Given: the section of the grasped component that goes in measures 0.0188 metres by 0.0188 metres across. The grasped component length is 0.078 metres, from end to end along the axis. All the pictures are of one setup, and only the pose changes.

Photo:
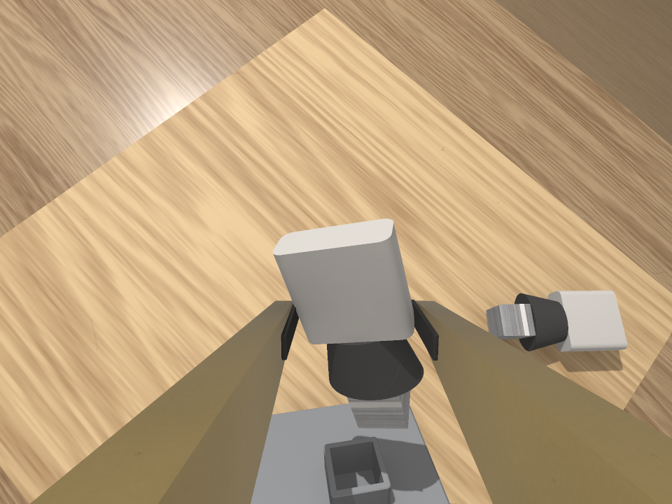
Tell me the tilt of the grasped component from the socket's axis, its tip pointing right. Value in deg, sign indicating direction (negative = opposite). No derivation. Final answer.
+13

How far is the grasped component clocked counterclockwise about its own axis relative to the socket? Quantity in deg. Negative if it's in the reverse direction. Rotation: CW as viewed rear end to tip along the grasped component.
-22

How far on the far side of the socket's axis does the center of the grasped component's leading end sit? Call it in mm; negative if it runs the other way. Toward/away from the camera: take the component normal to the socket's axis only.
+2.4

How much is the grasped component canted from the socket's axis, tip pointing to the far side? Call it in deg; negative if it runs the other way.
+4
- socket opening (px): (355, 464)
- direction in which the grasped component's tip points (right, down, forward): [0.26, 0.84, 0.48]
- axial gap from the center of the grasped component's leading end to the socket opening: 31.5 mm

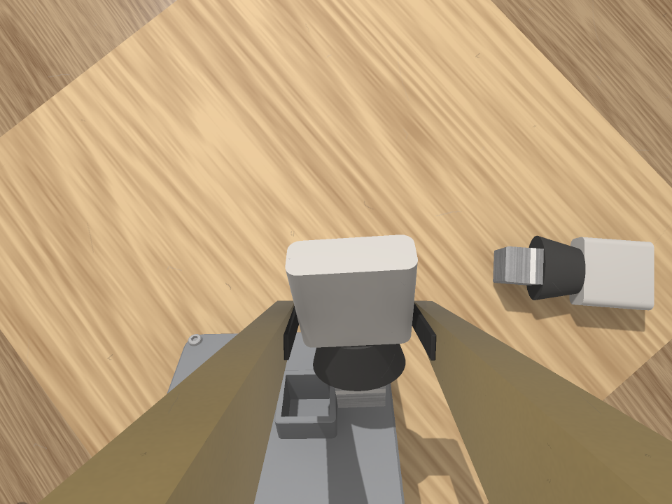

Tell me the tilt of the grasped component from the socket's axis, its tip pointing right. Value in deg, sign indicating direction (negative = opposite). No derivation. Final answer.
+3

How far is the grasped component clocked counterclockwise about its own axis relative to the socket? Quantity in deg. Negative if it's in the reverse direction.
0

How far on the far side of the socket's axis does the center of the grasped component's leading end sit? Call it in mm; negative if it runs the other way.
+0.5

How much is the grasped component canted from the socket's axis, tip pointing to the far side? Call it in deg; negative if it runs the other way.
+6
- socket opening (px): (306, 394)
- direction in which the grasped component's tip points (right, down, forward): [0.08, 0.71, 0.70]
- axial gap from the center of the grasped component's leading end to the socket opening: 2.5 mm
